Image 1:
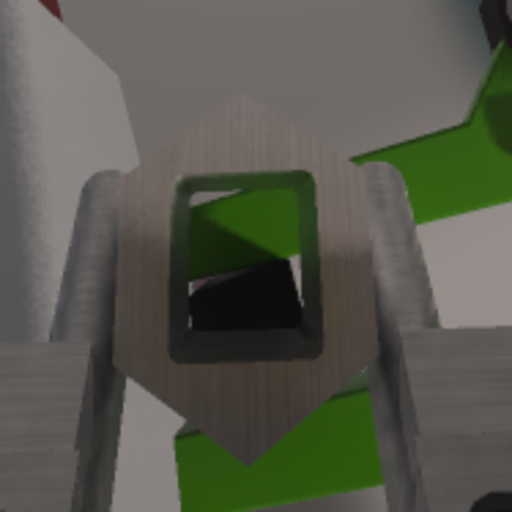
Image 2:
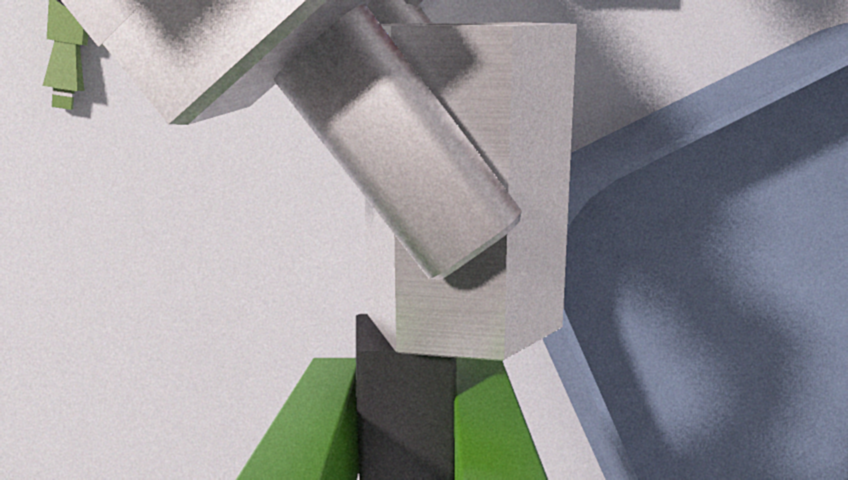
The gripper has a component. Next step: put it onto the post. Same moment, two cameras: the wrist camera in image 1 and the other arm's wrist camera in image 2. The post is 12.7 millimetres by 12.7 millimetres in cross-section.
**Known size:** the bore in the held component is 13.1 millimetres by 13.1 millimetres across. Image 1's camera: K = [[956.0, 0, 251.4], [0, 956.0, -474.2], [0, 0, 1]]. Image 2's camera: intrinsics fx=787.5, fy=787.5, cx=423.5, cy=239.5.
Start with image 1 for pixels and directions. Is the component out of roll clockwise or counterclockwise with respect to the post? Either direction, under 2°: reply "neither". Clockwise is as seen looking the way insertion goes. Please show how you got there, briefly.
Across its leading end, its midline runs from (150, 261) to (338, 254)
Matched to the post, that would run from (153, 293) to (332, 223)
So it's rolled about 16° clockwise
=> clockwise
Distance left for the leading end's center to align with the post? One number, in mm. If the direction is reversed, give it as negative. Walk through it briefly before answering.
Leading end at (244, 257), post at (253, 342)
Gap along the axis ≈ 1.3 mm
Pushed straight on, it lands at (244, 257)
Its miss has a component of 8.7 px left
Scale that way ≈ 8.54 px/mm
Offset = 8.7 / 8.54 = 1.0 mm
=> -1.0
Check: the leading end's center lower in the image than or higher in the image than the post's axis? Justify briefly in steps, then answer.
Leading end at (244, 257), post at (253, 342)
Gap along the axis ≈ 1.3 mm
Pushed straight on, it lands at (244, 257)
Its miss has a component of 84.7 px up in the image
Scale that way ≈ 10.98 px/mm
Offset = 84.7 / 10.98 = 7.7 mm
=> higher
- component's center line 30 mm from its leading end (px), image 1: (244, 261)
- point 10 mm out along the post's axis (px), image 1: (253, 349)
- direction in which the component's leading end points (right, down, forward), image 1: [-0.01, 0.60, 0.80]
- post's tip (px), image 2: (403, 329)
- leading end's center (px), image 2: (462, 322)
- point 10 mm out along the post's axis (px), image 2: (402, 257)
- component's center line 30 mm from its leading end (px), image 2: (464, 89)
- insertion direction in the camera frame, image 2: [0.00, 0.96, 0.28]
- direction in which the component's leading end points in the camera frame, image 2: [0.01, 0.96, 0.28]
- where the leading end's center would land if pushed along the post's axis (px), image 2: (462, 331)
